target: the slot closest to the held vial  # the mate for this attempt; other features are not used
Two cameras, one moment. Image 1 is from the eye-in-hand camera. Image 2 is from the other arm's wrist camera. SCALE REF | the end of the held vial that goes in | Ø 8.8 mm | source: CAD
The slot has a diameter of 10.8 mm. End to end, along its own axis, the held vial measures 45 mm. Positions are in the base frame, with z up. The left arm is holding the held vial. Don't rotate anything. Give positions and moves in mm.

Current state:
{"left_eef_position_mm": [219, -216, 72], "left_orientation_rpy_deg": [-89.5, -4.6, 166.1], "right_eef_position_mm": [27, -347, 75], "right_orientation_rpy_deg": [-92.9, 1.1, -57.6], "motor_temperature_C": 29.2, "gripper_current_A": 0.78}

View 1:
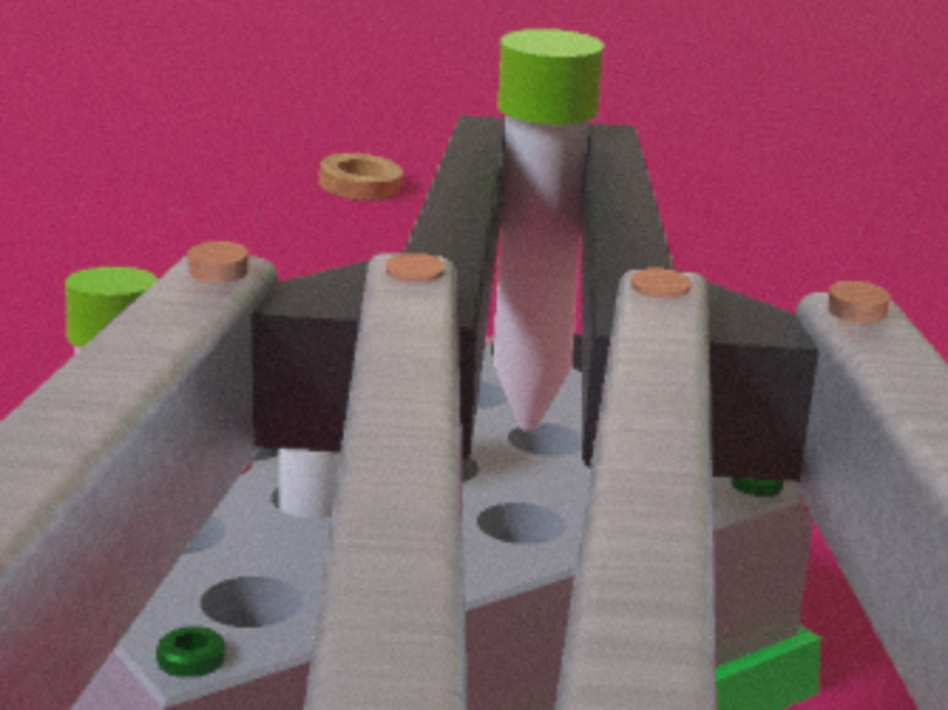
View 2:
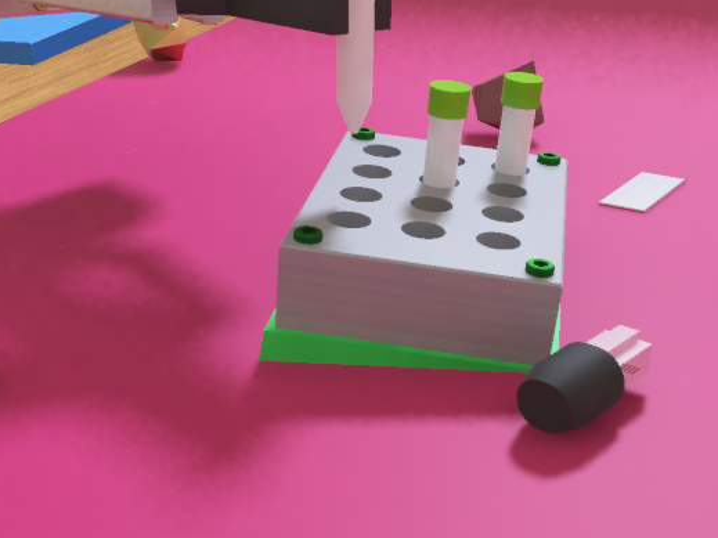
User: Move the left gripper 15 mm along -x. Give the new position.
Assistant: [204, -216, 72]
